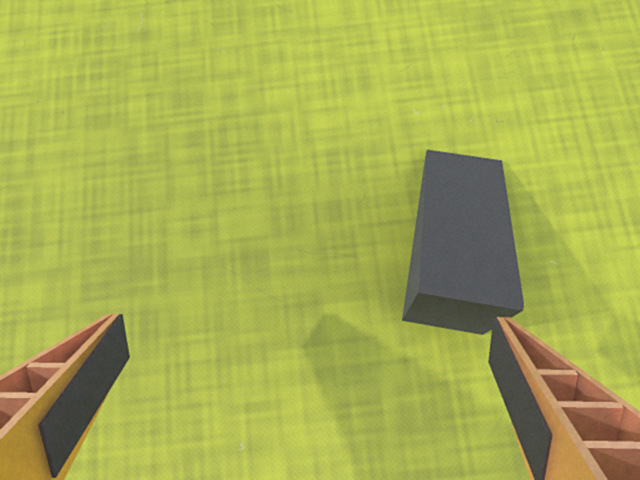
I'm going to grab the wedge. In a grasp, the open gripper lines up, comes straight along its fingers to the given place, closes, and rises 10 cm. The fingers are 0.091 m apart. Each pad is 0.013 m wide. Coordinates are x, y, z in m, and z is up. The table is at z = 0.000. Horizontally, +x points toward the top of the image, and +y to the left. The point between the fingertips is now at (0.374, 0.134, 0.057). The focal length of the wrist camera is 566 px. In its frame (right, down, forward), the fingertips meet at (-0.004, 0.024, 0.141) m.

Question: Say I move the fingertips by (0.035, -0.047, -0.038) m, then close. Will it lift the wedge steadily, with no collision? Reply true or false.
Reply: true
